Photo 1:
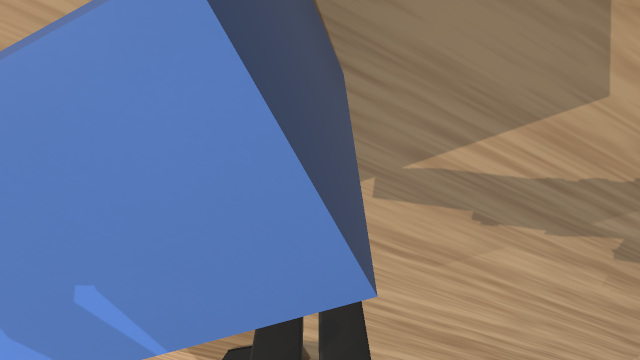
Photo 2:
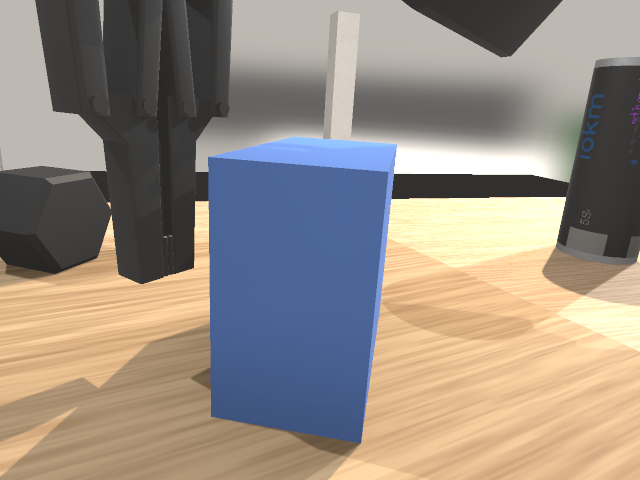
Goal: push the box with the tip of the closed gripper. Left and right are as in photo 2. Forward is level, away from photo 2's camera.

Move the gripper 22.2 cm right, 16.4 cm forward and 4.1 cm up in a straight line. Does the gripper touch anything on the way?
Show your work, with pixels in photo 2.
Path of the gripper's tip: (157, 270) to (569, 146)
Height above the table: 3.6 cm to 7.7 cm
After 2.1 cm, a finger hits the box at (268, 143).
Answer: Yes.
